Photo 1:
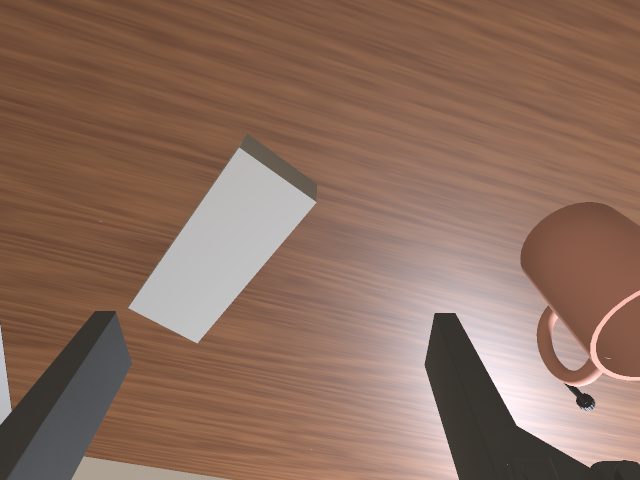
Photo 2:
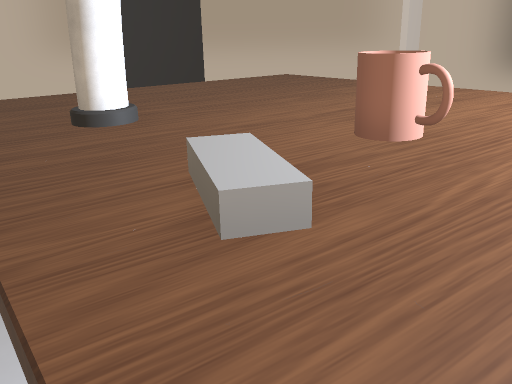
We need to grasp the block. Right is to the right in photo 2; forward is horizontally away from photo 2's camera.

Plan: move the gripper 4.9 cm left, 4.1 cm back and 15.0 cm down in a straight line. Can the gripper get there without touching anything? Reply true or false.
true
